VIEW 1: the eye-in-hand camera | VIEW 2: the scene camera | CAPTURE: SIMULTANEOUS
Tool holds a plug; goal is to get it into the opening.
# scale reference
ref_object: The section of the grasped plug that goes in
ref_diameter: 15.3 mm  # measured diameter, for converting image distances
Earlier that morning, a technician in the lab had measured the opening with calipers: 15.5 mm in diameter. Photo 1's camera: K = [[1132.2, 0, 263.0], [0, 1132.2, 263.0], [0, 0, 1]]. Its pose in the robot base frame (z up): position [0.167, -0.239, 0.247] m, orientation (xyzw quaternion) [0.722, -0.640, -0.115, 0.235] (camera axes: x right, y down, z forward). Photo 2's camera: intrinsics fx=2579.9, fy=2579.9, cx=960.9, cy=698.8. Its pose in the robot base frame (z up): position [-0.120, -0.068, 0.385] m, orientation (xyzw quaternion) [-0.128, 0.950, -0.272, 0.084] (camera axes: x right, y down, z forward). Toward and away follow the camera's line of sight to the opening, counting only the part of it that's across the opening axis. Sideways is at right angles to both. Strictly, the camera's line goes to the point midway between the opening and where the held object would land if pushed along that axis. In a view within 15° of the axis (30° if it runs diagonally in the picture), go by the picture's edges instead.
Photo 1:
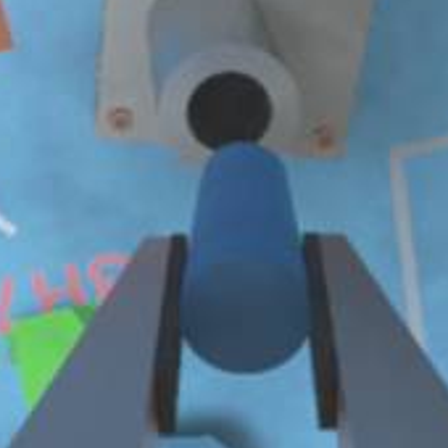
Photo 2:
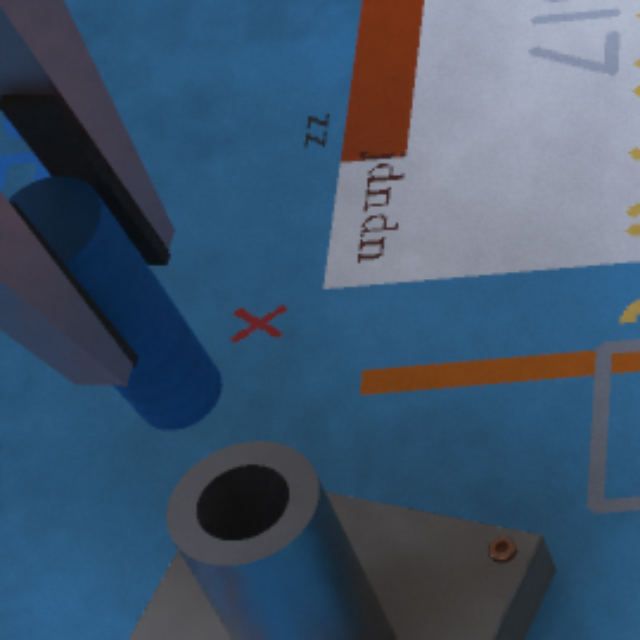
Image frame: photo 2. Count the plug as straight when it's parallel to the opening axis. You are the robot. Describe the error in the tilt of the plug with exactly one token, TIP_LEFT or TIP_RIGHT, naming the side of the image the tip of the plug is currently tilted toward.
TIP_RIGHT

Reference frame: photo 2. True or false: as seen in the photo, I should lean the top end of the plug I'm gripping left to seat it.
False

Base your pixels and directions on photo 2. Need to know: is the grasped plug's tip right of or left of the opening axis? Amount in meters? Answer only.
0.000 m

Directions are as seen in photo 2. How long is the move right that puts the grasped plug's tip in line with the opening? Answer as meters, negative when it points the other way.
0.000

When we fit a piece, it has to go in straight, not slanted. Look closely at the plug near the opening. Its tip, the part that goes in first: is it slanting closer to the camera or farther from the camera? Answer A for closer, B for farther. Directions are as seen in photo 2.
B

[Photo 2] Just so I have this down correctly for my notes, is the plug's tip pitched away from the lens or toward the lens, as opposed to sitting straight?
Away
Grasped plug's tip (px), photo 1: (244, 183)
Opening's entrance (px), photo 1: (229, 112)
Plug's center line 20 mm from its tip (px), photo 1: (244, 237)
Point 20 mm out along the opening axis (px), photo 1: (242, 158)
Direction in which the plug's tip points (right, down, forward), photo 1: [-0.02, -0.44, 0.90]
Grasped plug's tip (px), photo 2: (180, 392)
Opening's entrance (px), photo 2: (242, 502)
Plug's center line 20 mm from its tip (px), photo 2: (121, 318)
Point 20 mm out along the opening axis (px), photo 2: (201, 425)
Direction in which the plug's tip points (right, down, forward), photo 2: [0.16, 0.44, 0.88]
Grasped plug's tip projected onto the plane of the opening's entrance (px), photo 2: (241, 506)
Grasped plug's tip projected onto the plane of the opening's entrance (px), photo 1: (224, 113)
